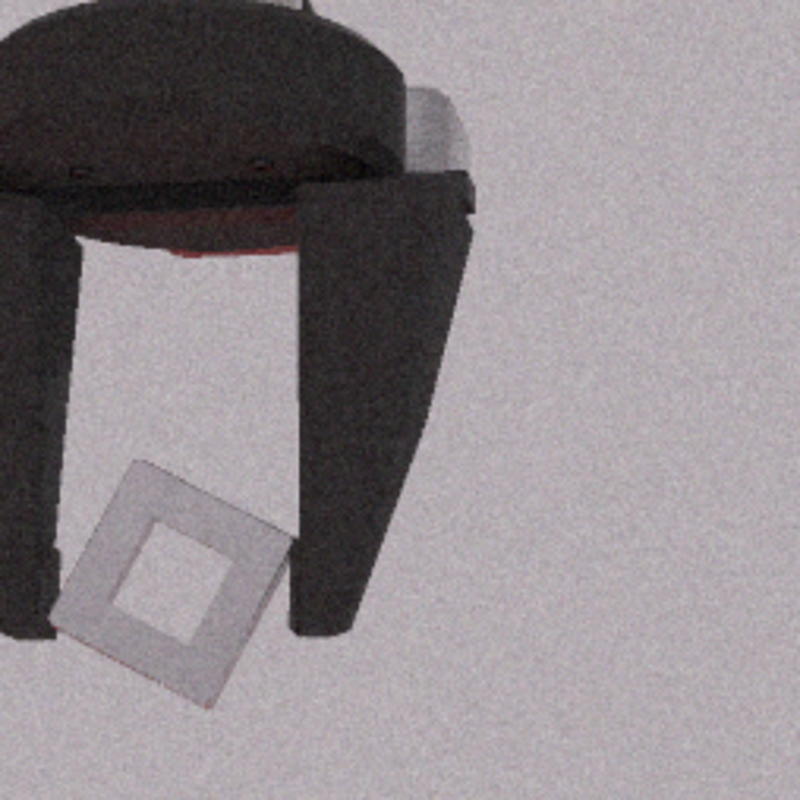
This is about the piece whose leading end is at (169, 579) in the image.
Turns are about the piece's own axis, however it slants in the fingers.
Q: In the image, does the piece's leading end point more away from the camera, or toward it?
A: Toward
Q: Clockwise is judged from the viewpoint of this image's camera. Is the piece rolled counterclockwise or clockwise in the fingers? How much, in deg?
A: Clockwise, 27 degrees
